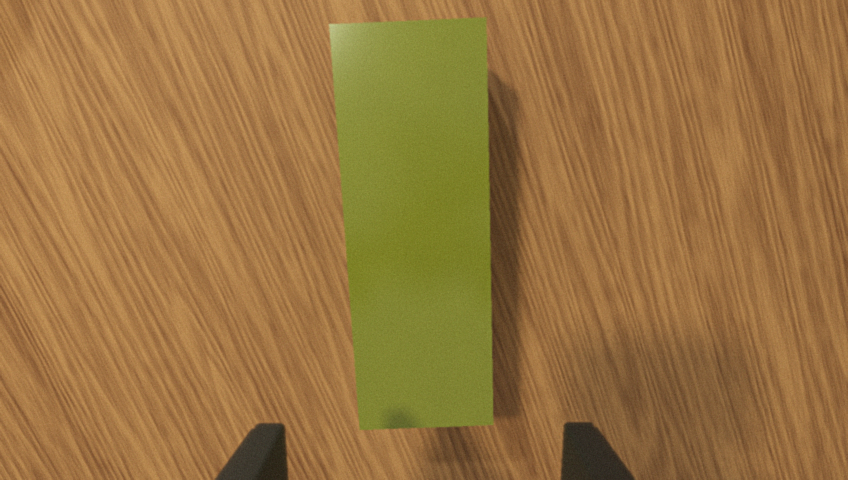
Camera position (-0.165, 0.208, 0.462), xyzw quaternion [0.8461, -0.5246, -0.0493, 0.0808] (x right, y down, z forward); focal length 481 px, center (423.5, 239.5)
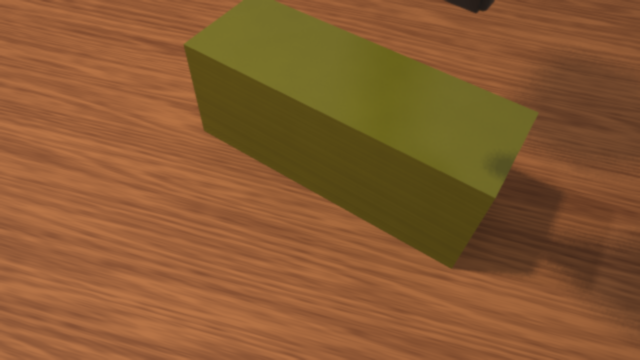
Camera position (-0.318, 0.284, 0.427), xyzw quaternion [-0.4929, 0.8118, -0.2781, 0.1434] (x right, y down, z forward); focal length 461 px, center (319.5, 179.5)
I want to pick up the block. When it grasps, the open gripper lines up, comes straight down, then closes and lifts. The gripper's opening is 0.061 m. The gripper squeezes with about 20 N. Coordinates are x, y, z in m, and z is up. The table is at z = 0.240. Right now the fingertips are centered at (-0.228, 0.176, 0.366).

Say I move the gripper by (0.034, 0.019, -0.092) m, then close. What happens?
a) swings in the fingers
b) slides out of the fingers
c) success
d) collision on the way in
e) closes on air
c

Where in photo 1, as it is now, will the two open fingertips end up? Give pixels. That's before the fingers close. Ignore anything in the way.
(341, 230) and (495, 229)

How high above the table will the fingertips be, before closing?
0.034 m
